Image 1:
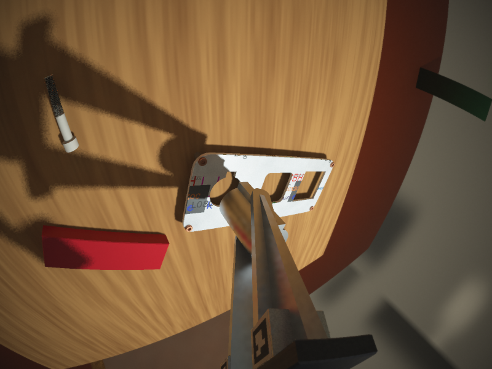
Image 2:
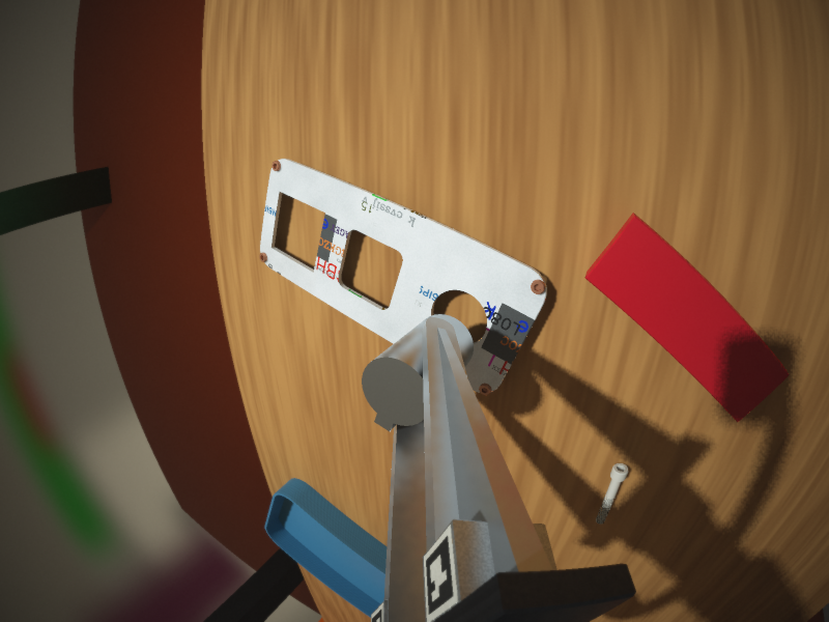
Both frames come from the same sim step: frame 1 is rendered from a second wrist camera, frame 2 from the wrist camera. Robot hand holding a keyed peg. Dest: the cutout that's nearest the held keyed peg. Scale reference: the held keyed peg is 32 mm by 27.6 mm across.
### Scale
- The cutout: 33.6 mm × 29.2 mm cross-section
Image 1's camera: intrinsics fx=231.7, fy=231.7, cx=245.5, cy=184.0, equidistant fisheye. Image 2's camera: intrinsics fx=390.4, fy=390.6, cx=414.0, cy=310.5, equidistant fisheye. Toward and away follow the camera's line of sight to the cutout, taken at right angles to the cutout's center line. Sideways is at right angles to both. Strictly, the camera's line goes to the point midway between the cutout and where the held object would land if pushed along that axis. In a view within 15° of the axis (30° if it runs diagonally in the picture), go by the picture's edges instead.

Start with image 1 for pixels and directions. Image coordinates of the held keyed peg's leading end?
(236, 202)

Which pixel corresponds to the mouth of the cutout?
(226, 192)

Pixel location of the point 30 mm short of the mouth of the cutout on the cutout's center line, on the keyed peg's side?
(245, 214)

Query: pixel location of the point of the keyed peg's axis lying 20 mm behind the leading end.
(249, 220)

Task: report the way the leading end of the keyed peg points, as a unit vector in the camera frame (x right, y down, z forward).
[-0.50, -0.56, 0.67]

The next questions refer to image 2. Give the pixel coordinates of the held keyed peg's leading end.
(444, 343)

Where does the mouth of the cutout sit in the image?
(458, 318)

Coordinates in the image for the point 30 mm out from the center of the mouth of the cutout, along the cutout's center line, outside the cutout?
(431, 344)

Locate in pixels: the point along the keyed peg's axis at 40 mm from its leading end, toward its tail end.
(401, 386)

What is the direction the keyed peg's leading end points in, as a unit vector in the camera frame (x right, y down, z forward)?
[0.44, -0.31, 0.84]

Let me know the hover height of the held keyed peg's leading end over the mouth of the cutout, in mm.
19.0 mm

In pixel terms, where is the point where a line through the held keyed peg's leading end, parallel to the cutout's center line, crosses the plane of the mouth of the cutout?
(460, 327)

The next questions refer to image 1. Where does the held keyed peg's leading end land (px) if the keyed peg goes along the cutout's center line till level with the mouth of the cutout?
(224, 188)

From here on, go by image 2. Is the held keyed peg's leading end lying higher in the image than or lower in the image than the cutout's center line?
Lower

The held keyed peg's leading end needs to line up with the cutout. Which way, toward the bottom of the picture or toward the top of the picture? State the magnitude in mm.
Up, 3.6 mm

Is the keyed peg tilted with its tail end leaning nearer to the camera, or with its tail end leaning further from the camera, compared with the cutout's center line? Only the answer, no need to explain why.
Nearer
